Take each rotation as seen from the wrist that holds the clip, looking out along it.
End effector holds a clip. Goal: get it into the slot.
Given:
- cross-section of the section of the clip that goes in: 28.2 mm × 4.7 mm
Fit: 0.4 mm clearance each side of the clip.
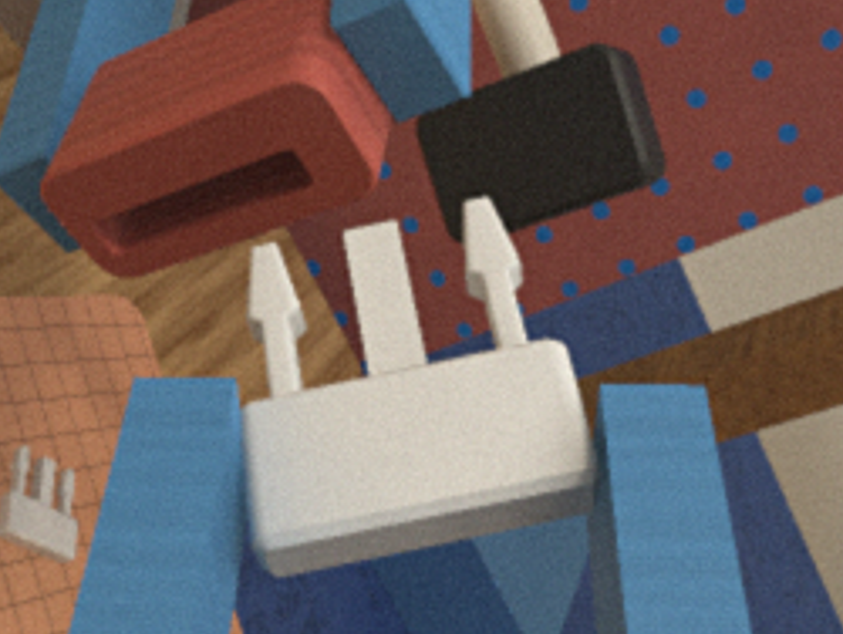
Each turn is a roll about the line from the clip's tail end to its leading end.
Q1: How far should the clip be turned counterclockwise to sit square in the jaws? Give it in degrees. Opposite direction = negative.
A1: -7
